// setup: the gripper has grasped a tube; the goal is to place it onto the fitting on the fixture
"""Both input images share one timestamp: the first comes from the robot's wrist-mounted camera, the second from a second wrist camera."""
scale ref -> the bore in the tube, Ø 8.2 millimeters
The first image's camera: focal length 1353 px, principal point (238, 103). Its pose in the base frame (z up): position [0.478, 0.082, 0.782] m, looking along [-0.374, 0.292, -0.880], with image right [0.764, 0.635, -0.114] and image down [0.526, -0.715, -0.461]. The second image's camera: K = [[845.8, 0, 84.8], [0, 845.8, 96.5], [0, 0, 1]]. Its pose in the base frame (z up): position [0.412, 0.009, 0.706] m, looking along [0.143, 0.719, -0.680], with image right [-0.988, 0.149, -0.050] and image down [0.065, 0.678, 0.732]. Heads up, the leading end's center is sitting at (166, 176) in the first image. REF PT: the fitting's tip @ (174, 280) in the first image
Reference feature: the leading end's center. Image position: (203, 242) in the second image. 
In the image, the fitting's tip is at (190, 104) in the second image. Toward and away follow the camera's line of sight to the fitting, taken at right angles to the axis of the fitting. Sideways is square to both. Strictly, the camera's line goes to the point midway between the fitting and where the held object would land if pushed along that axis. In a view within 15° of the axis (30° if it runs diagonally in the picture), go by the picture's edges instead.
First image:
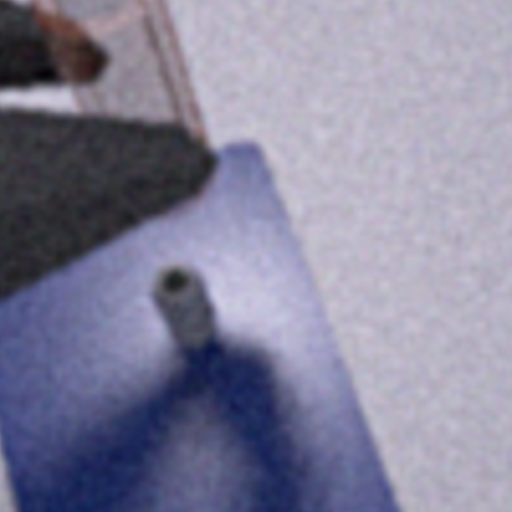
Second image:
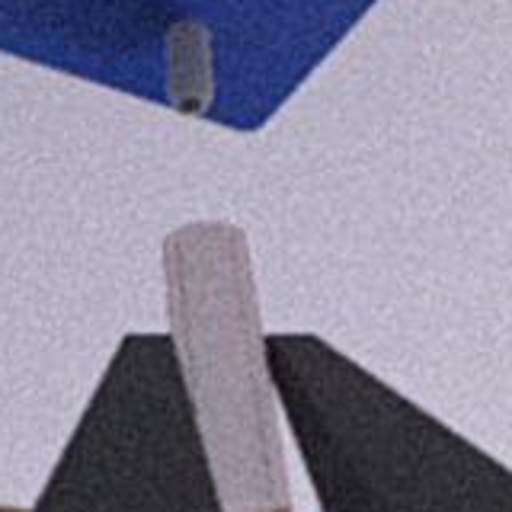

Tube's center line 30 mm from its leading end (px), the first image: (112, 35)
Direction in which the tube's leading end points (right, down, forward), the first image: [0.14, 0.53, 0.84]
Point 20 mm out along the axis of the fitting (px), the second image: (194, 203)
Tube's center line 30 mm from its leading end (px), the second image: (231, 446)
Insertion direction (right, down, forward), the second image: [0.05, -0.73, 0.68]
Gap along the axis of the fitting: 23.3 mm
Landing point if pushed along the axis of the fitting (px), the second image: (197, 125)
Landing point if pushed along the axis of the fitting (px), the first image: (194, 247)
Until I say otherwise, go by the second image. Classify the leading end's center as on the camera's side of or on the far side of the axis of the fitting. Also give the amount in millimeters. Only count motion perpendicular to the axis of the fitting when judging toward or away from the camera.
Far side, 5.2 mm
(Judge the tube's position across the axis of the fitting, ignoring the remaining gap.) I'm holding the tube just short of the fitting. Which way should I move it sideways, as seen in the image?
Left.
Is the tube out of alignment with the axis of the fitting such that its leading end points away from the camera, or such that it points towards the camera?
Towards
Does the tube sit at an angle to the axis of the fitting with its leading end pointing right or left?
Left
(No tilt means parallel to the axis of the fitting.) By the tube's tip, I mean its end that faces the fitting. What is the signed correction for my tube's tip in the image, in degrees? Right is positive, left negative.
4°
